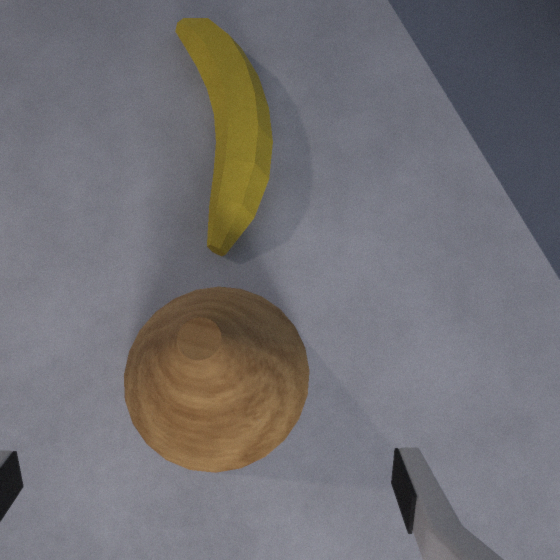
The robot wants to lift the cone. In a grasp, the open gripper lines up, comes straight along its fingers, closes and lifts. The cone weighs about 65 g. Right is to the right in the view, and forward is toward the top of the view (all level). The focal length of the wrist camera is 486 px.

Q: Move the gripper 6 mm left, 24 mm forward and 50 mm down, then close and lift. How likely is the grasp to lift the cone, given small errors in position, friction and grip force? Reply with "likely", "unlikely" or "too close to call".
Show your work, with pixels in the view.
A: Open fingertips: (78, 400) and (338, 399)
Their height above the table: 16 mm
Way in: clear.
The fingers overlap it by 17 mm from their tips.
They meet a corner or a slope.
That's too steep for friction to hold.
Answer: unlikely

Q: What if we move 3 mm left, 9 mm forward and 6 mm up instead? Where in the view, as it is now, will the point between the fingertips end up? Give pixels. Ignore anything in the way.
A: (195, 431)

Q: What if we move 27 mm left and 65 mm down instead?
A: (158, 468)

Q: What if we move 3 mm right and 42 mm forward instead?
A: (227, 316)

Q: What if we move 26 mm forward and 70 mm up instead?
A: (165, 277)
